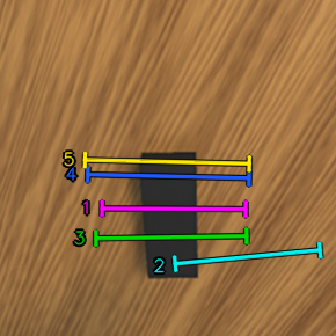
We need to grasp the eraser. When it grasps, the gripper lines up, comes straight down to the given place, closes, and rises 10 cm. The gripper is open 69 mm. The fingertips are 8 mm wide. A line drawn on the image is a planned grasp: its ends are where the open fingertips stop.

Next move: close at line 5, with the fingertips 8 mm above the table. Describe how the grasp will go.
It's held firmly, and lifts cleanly.
